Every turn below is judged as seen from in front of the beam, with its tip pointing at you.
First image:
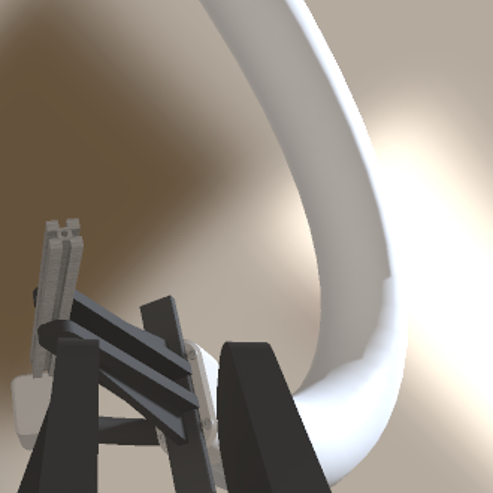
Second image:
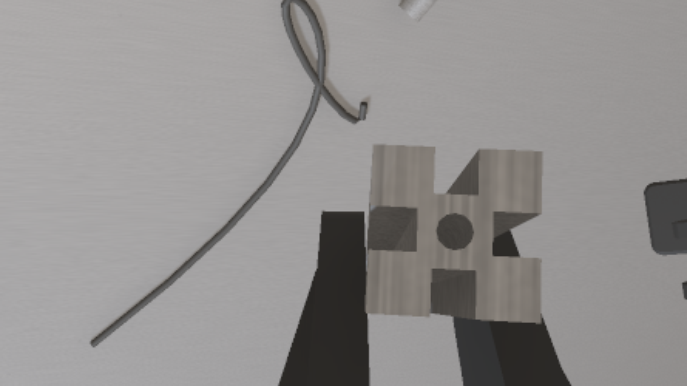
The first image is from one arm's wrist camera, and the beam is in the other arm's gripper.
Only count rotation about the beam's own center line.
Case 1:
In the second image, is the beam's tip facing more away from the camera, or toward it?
Away
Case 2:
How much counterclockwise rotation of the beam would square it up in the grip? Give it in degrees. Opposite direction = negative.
-2
